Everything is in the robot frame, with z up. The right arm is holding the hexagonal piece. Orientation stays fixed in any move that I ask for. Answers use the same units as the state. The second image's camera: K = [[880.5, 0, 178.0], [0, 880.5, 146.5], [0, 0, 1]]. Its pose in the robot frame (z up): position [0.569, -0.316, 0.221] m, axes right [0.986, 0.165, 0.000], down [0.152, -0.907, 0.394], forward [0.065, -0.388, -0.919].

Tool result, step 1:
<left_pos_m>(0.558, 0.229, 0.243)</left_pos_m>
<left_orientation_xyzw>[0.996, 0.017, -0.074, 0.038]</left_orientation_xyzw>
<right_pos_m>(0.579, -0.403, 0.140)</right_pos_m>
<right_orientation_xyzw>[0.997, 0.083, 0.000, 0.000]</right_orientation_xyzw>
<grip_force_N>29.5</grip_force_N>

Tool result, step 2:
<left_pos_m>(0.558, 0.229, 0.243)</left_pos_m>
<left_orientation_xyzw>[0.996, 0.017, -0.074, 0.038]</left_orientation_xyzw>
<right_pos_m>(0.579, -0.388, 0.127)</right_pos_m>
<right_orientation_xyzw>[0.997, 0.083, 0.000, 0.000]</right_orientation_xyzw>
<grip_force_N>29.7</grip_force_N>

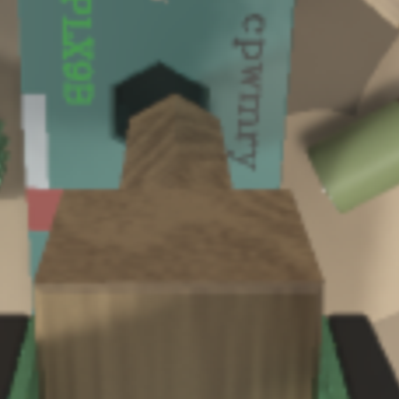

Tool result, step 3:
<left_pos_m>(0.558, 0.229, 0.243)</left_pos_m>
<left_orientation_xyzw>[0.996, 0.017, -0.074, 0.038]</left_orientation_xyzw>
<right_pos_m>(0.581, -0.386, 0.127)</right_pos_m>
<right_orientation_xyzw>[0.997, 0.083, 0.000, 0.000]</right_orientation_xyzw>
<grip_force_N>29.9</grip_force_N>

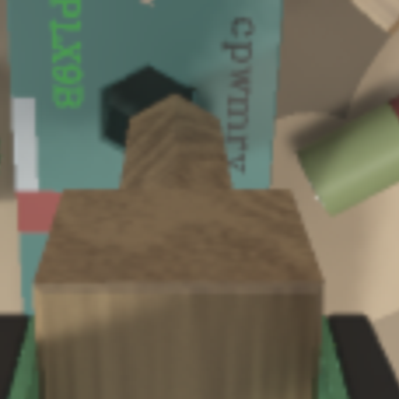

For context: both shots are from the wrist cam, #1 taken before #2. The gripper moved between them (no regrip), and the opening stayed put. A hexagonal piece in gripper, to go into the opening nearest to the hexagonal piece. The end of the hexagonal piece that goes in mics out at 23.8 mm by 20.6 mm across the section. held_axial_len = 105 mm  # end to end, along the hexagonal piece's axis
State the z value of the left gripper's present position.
0.243 m
